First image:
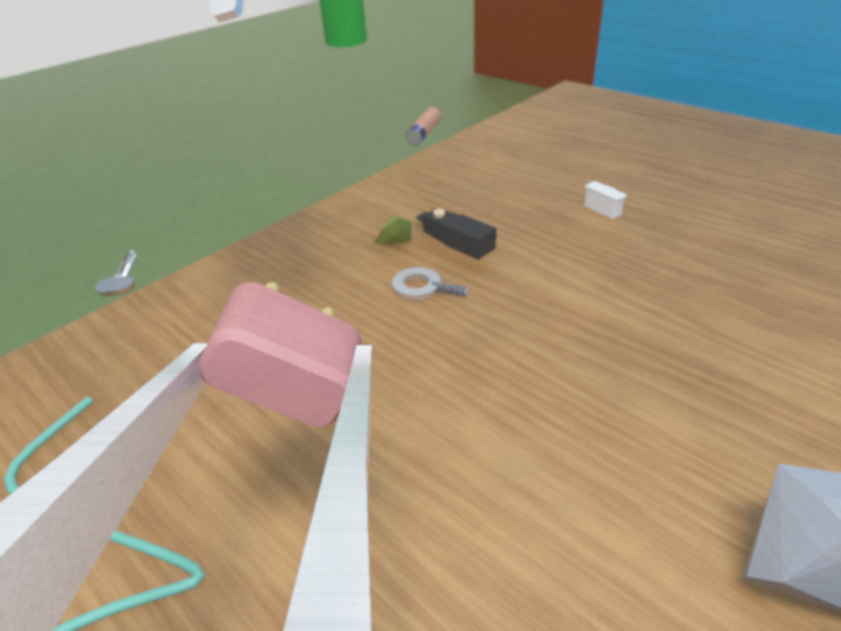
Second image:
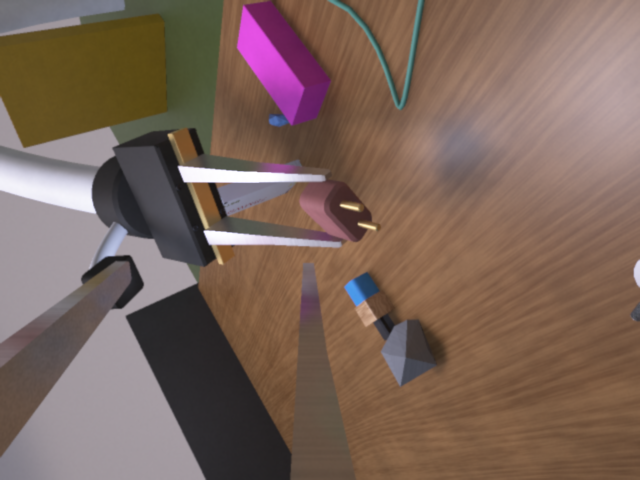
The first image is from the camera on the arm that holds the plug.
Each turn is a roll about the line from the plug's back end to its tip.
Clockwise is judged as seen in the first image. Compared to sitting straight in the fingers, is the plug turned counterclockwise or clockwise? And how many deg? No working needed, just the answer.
Clockwise, 29 degrees
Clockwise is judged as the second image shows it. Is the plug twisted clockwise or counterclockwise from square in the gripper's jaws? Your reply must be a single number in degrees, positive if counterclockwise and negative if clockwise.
29
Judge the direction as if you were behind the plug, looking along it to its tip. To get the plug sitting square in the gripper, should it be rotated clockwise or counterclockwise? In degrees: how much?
Counterclockwise, 29 degrees
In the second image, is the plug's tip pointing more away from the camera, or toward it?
Toward
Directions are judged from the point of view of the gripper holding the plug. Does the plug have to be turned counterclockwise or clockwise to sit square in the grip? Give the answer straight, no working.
Counterclockwise
